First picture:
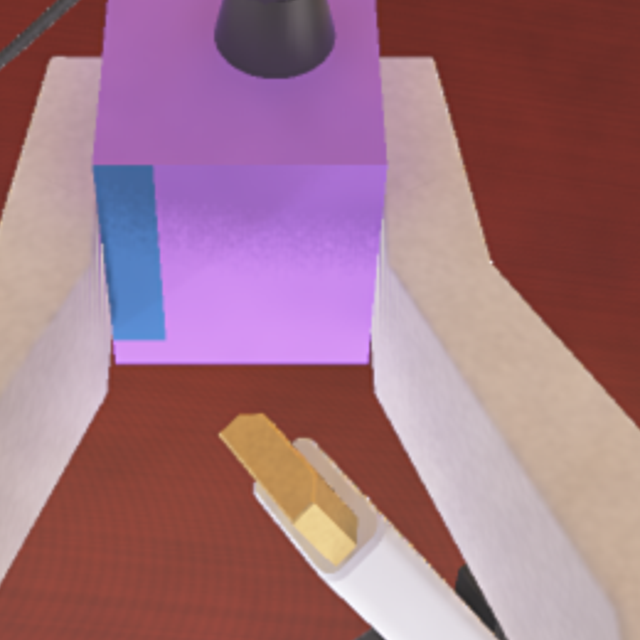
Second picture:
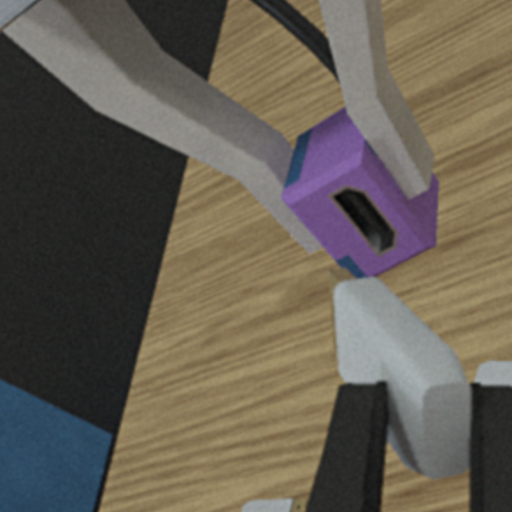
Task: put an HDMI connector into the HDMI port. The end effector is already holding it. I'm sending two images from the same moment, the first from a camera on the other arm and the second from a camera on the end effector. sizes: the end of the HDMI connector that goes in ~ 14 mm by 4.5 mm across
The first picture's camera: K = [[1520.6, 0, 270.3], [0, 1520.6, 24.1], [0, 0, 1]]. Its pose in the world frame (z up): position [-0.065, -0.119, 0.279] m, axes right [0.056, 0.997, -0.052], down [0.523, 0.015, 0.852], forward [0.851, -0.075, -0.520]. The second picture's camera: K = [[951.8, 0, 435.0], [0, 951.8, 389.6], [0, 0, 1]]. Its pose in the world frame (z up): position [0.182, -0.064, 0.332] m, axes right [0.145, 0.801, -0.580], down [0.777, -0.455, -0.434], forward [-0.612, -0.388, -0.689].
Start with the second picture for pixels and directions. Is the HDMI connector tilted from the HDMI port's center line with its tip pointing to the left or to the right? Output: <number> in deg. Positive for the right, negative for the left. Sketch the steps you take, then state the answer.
Tip at (344, 309)
30 mm back along its center line: (404, 380)
If it were straight, that would be at (323, 445)
The difference has a component of 69.5 px to the right
At about 7.38 px/mm, that's 69.5 / 7.38 = 9.4 mm
Its rear end leans asin(9.4 / 30) = 18° that way, so its tip points to the left
So: -18
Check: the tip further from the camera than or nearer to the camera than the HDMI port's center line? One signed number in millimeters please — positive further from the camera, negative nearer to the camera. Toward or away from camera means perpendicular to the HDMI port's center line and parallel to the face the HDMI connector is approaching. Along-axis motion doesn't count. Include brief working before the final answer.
The second picture: tip at (344, 309), HDMI port at (367, 219)
The first picture: tip at (270, 459), HDMI port at (271, 248)
Let g be the gap along the axis, d the offset away from the second picture's camera, and s the offset to the right in the second picture
s ≈ -1.7 mm
In the second picture it looks 14.7 mm out along the axis: 0.55 g + 0.83 d + 0.01 s = 14.7
In the first picture it looks 19.4 mm out along the axis: 0.58 g - 0.59 d - 0.56 s = 19.4
Solving: g = 29.8 mm, d = -2.0 mm
So: -2.0
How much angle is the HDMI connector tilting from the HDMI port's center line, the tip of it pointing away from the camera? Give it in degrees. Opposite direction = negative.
23
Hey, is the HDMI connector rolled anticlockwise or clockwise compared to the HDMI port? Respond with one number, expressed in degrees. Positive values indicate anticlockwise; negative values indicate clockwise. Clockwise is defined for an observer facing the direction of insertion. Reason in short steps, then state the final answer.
Across its tip, its midline runs from (330, 311) to (357, 307)
Matched to the HDMI port, that would run from (333, 318) to (354, 300)
So it's rolled about 35° clockwise
So: -35
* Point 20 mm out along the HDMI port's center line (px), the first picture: (269, 379)
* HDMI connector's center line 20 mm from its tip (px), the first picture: (364, 554)
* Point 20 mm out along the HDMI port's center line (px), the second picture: (358, 284)
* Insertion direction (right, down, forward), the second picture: [0.03, -0.69, 0.73]
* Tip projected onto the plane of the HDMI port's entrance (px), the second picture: (359, 208)
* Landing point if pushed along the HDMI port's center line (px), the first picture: (273, 275)
